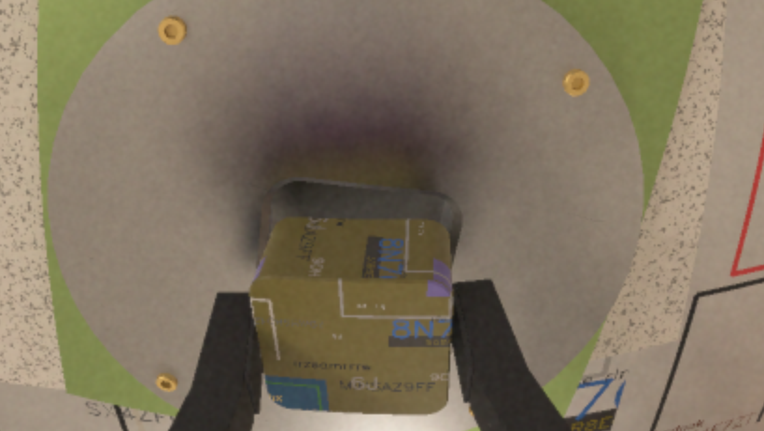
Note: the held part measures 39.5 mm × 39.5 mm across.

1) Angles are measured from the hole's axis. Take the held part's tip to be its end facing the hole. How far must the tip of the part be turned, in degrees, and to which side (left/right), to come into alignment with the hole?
8 degrees, left
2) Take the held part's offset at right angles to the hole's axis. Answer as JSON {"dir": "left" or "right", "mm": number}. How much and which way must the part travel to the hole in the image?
{"dir": "left", "mm": 1.5}
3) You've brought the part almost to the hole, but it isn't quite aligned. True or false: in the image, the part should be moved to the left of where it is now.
True
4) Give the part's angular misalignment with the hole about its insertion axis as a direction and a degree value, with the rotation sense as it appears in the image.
anticlockwise 10 deg
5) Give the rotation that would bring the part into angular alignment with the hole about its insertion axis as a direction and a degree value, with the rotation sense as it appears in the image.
clockwise 10 deg
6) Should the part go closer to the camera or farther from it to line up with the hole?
Closer
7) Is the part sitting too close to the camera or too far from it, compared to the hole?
Too far
